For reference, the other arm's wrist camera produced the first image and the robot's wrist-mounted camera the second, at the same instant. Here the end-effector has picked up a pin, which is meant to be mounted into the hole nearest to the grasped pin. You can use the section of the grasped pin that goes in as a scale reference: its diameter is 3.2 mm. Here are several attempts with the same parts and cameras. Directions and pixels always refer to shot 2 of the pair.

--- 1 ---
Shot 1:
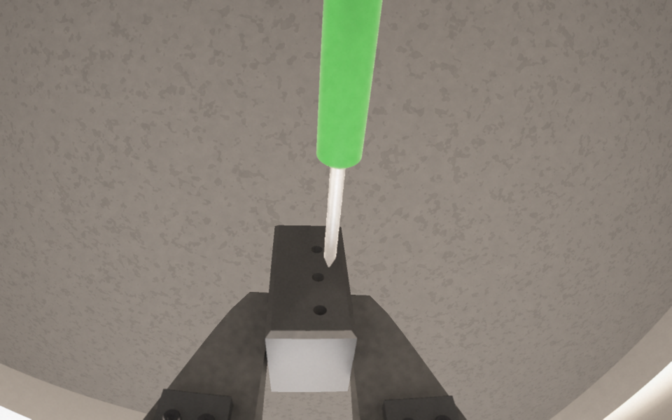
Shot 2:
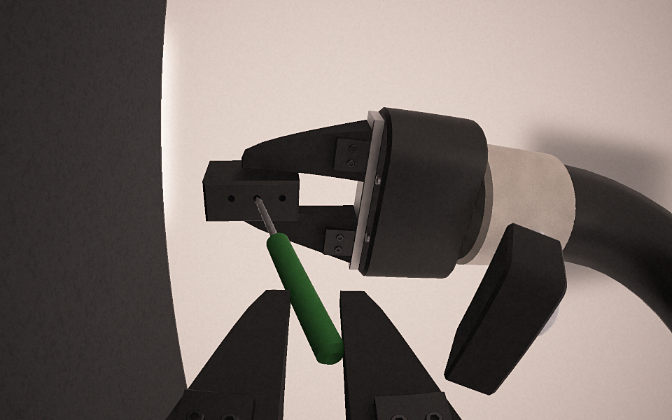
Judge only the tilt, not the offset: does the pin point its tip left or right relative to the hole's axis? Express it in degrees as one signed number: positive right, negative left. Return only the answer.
-13
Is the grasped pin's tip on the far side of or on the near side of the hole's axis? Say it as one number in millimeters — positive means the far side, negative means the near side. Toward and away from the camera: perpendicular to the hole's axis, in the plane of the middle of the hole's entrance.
-2.9
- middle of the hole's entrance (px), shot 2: [256, 198]
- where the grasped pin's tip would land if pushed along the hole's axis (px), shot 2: [256, 193]

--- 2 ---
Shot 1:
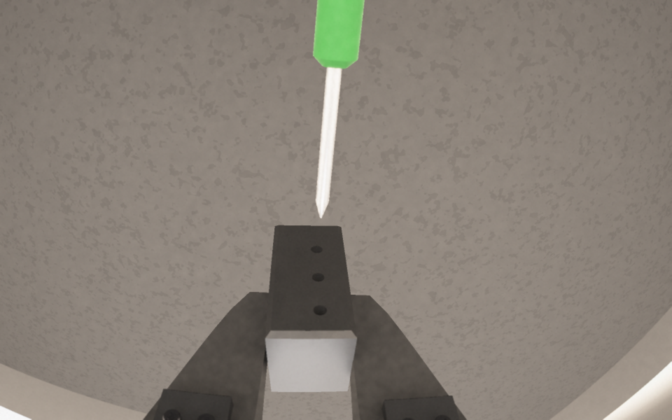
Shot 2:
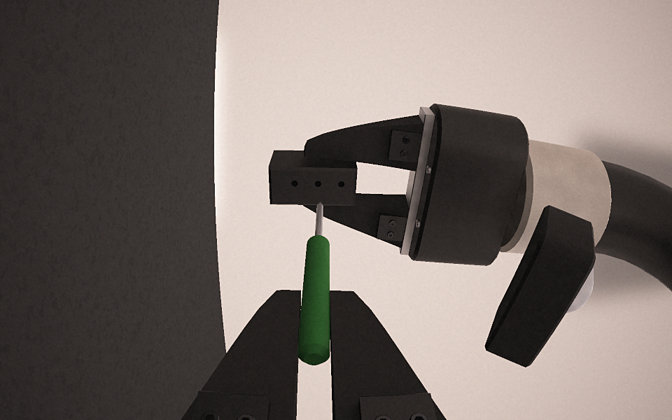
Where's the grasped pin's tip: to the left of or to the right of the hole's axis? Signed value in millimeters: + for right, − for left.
1.2
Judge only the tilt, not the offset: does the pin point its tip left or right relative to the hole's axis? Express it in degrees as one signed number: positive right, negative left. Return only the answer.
1
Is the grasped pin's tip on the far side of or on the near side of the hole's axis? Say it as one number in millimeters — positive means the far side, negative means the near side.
0.2
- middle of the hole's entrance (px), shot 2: [317, 183]
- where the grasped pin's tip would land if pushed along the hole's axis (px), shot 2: [320, 184]

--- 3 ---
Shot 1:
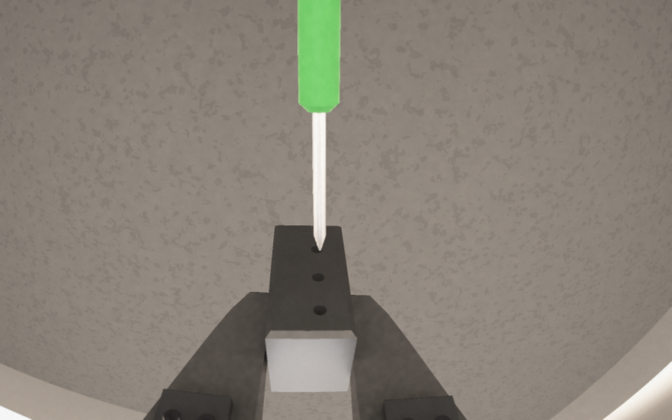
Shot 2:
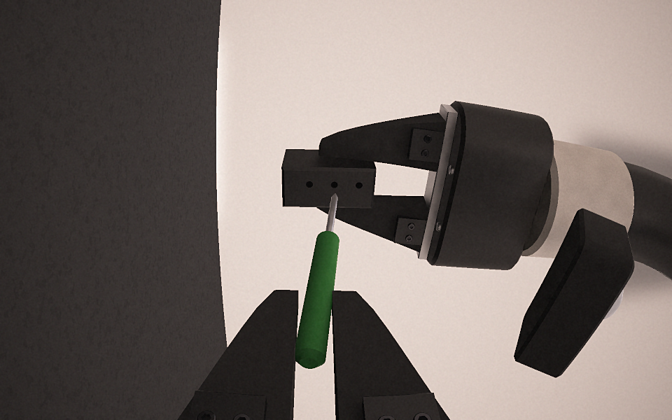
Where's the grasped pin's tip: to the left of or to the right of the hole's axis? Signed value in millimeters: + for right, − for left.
0.1
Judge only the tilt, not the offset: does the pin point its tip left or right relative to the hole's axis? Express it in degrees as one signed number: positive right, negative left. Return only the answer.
6
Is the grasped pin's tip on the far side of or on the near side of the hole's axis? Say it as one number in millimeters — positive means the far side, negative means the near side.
-0.1
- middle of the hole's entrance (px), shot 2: [334, 184]
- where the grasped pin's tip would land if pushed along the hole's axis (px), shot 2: [334, 184]
